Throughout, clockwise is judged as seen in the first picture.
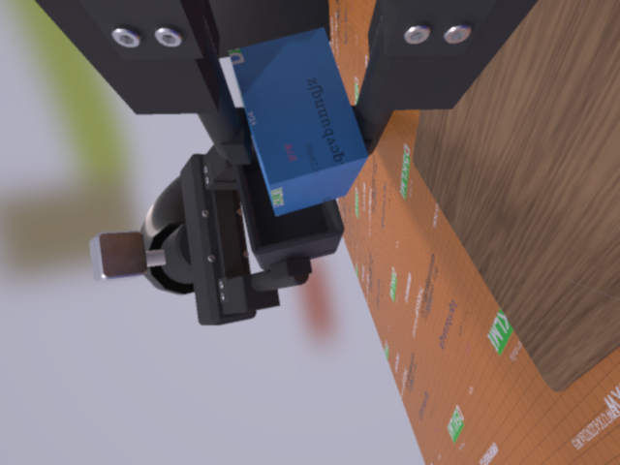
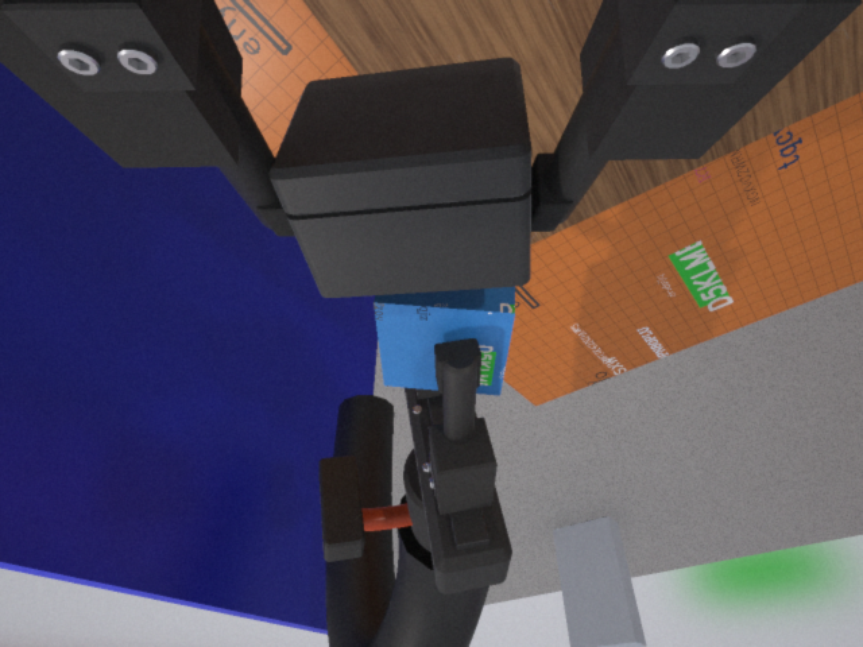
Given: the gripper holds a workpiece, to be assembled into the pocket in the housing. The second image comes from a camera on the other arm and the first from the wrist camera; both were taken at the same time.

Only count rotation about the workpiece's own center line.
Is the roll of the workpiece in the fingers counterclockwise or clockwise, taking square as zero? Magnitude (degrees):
16° counterclockwise
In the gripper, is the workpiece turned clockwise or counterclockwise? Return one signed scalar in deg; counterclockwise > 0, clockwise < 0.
+16
